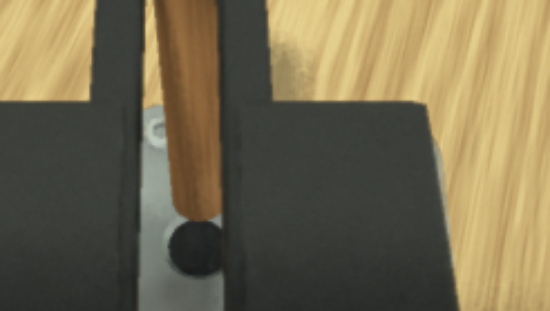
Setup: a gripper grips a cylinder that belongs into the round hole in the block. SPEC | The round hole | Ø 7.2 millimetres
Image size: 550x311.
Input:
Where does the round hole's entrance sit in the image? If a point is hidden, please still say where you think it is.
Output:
(199, 244)
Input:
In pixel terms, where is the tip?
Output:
(200, 198)
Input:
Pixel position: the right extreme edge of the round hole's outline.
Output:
(230, 245)
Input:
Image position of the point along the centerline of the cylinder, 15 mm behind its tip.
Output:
(193, 101)
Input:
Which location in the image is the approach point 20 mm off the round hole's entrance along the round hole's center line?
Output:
(201, 154)
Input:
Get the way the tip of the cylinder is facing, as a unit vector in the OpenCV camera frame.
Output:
[0.06, 0.80, 0.60]
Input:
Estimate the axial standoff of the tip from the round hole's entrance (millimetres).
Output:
11.3
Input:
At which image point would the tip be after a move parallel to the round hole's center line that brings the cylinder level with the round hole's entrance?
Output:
(198, 246)
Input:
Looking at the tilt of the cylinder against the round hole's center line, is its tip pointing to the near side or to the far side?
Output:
Near side
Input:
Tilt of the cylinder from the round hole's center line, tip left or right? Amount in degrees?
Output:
4° right
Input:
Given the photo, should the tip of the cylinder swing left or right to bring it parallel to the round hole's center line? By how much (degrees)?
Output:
4° left
